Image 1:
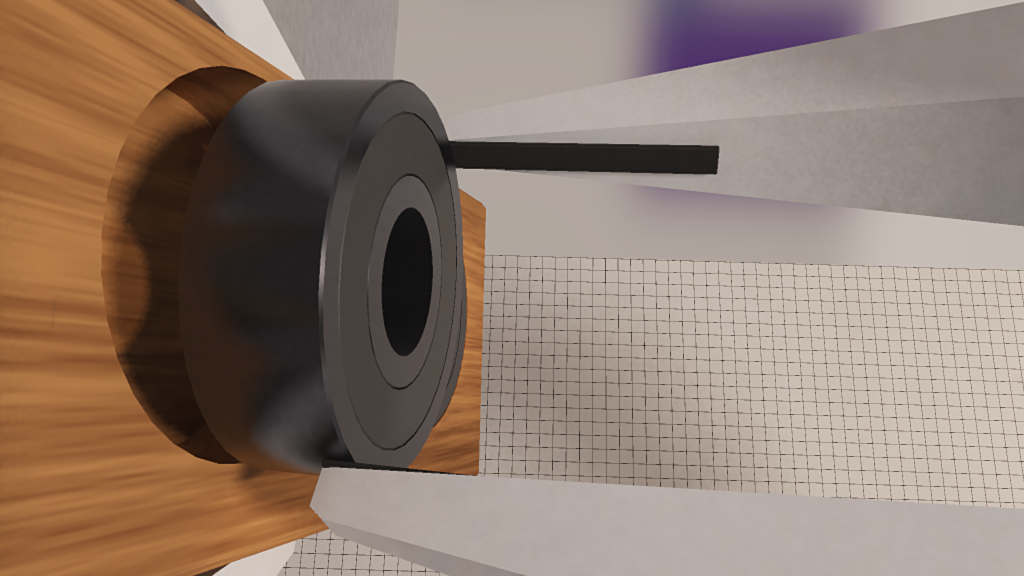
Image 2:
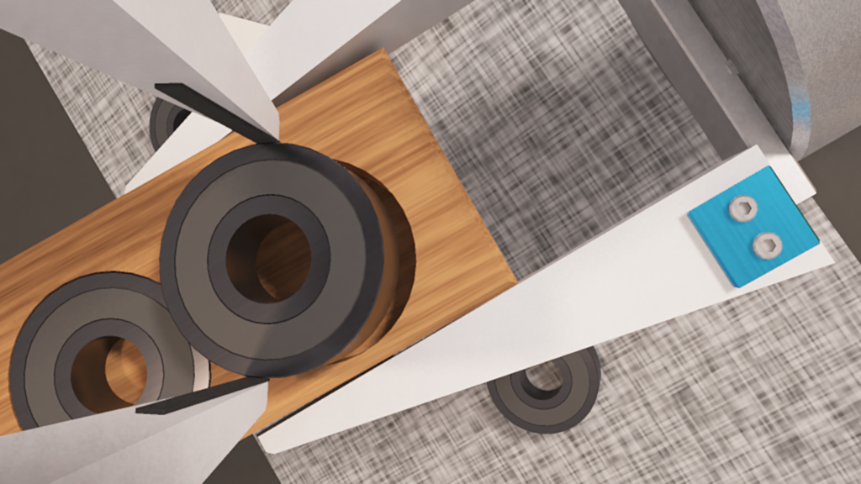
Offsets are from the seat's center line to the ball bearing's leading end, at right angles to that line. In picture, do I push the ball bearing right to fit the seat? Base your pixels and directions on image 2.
Yes
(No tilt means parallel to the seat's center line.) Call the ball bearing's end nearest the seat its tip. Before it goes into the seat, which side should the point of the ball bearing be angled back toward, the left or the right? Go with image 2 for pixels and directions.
It should be angled back toward the left.
